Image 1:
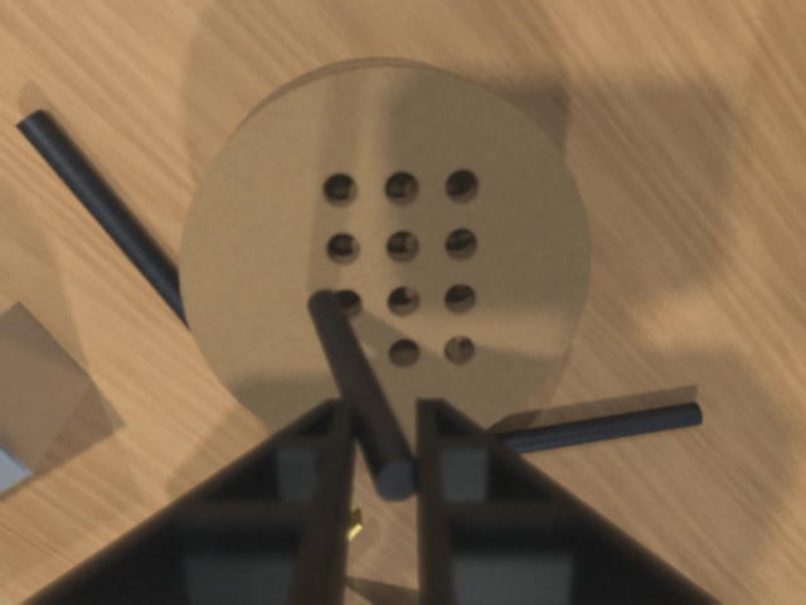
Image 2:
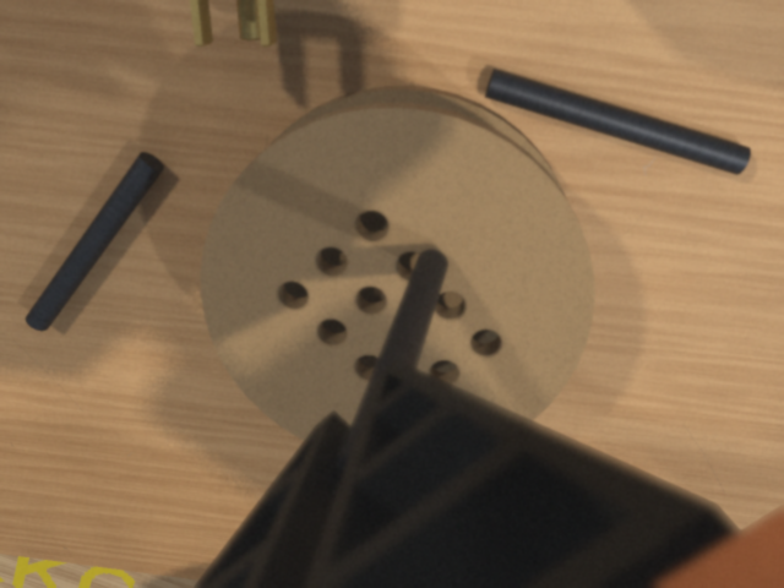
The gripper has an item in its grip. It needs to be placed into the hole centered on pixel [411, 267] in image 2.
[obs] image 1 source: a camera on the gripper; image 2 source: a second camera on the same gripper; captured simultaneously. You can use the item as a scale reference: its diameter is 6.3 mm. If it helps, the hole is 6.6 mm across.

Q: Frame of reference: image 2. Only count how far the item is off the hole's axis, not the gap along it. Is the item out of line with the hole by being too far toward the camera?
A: Yes

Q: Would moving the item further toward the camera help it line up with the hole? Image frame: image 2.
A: No

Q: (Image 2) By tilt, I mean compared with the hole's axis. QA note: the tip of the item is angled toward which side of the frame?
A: Right

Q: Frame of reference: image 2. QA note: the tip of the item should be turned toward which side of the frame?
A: Left

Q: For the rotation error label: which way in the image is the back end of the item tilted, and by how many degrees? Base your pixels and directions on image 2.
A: Left, 7°

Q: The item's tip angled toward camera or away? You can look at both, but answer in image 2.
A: toward

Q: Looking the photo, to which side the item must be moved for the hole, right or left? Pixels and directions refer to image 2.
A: Left
